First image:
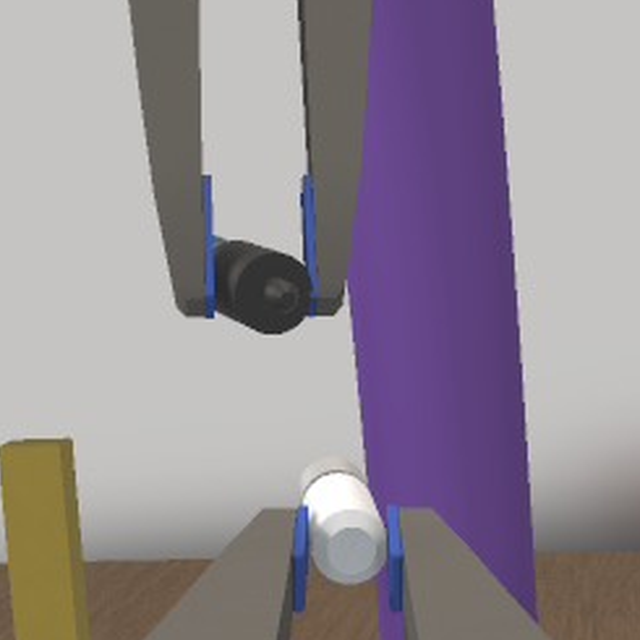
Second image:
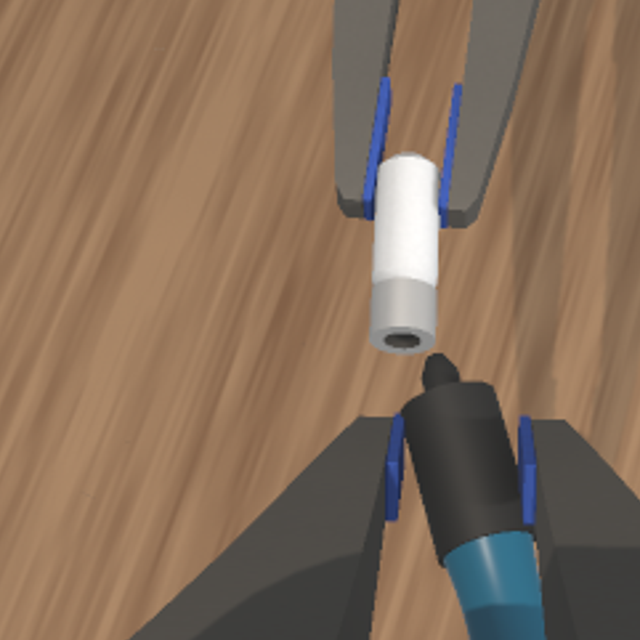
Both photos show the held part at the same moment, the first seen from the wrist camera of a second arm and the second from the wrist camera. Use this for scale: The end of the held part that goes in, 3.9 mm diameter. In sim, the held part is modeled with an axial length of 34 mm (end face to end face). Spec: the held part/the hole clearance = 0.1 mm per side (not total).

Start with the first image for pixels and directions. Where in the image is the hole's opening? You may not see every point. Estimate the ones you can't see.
(332, 490)
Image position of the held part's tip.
(288, 299)
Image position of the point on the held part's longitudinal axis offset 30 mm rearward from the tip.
(216, 270)
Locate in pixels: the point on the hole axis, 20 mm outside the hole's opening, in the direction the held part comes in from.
(319, 450)
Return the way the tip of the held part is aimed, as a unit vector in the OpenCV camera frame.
[0.35, 0.19, -0.92]
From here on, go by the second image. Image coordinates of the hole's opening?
(402, 340)
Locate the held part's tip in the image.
(434, 357)
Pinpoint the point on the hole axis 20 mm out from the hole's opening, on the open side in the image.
(396, 505)
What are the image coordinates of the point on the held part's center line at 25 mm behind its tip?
(498, 588)
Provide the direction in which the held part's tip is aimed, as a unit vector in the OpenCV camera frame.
[-0.26, -0.86, 0.43]
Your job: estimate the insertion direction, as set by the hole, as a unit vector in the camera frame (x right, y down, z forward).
[0.01, -0.89, 0.45]
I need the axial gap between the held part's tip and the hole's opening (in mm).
11 mm
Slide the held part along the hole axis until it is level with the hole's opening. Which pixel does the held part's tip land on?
(437, 260)
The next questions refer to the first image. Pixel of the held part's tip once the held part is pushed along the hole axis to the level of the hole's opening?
(293, 312)
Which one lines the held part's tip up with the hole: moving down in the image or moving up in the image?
down
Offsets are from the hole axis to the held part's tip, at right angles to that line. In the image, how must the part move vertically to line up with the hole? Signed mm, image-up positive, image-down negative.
-20 mm
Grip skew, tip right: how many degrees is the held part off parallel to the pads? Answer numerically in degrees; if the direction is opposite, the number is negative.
16
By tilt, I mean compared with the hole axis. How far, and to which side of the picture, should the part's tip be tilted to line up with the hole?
16° to the left
